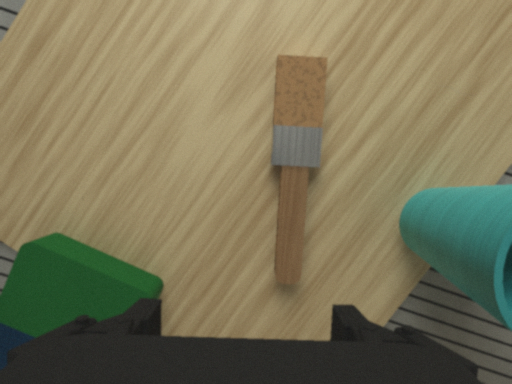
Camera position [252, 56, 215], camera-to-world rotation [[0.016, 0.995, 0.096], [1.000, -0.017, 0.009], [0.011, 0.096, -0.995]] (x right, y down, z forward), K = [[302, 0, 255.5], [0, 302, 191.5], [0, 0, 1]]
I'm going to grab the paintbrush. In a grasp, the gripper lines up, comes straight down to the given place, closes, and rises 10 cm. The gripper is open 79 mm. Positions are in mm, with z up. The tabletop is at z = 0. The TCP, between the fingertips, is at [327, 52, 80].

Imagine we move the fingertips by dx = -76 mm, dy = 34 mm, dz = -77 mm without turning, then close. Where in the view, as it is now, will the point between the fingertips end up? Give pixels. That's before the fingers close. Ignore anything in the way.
[294, 160]

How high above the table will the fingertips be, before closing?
3 mm

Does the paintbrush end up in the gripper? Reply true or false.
true
